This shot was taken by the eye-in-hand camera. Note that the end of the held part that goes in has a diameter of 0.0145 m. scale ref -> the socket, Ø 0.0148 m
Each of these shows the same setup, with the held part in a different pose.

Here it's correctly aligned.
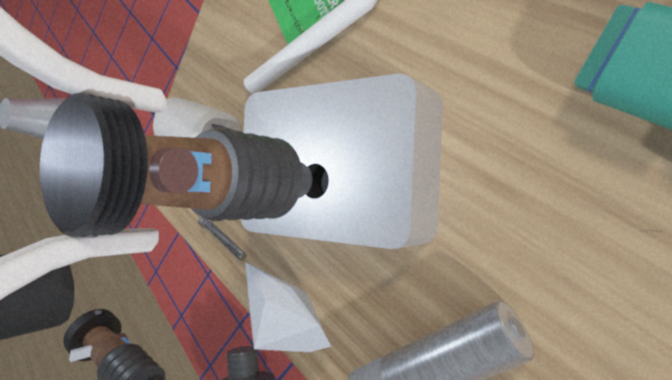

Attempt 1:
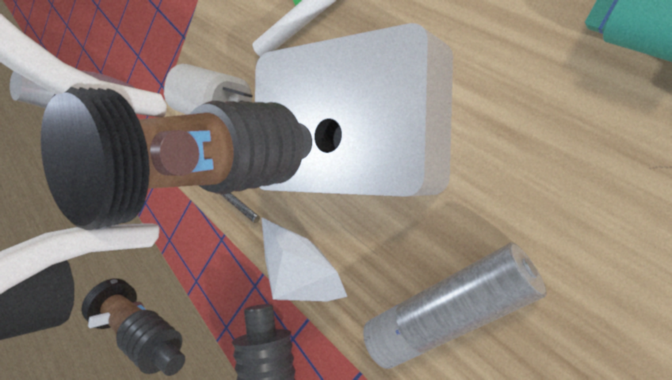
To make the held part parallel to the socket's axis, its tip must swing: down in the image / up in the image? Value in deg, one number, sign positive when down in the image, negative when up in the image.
+8

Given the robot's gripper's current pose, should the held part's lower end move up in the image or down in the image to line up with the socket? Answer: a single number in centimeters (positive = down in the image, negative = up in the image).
-0.37

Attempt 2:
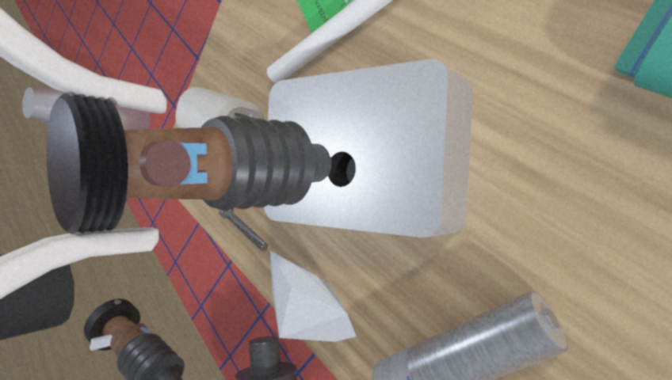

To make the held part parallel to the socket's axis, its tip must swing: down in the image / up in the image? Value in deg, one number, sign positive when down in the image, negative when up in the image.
+5

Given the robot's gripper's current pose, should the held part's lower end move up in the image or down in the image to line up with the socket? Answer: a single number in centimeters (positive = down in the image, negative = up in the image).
+0.14

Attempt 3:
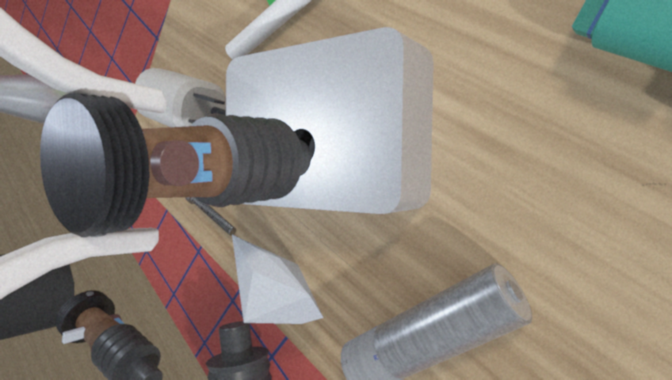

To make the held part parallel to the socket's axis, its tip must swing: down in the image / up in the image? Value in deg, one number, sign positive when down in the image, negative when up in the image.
+3

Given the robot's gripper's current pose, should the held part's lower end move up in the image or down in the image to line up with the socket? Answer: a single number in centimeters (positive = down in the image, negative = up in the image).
-0.43

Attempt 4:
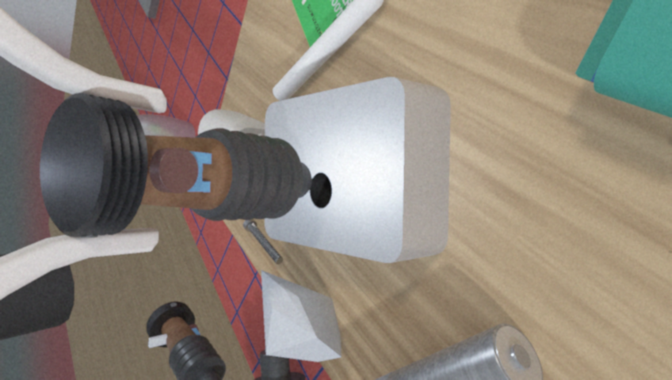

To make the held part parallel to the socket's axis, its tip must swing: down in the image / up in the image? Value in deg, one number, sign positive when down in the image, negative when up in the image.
-2

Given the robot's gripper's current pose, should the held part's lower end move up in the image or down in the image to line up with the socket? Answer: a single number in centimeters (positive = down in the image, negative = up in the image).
+0.42

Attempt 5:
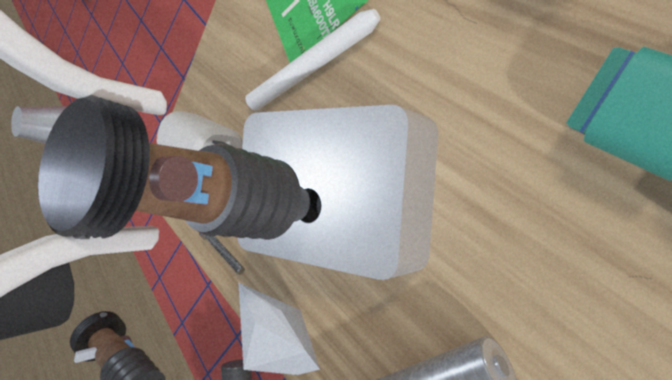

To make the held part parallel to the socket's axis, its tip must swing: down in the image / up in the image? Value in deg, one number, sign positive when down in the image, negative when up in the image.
-6

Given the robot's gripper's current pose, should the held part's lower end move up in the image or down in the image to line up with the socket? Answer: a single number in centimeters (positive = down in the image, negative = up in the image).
+0.08

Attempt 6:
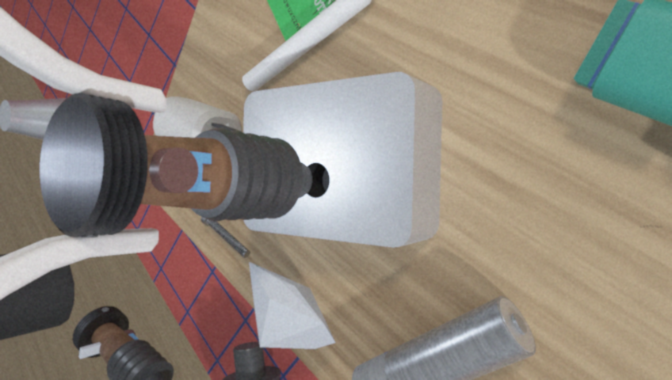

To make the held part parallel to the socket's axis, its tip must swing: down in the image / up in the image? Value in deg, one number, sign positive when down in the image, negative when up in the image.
-2

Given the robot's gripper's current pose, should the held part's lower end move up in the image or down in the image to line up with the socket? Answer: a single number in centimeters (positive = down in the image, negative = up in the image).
0.00

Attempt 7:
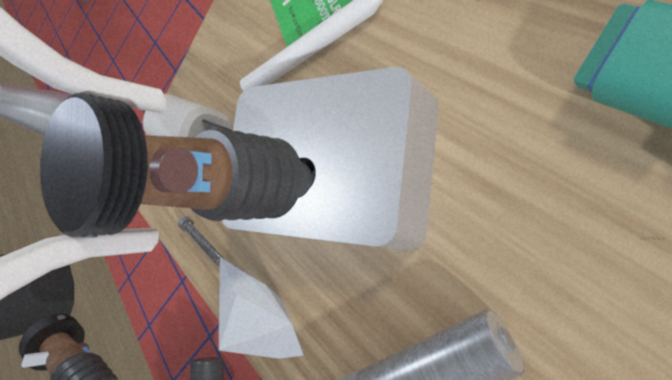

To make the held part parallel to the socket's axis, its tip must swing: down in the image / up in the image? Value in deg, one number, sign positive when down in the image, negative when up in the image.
+8

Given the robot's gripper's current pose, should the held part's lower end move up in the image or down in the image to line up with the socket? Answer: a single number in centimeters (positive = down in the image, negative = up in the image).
-0.20
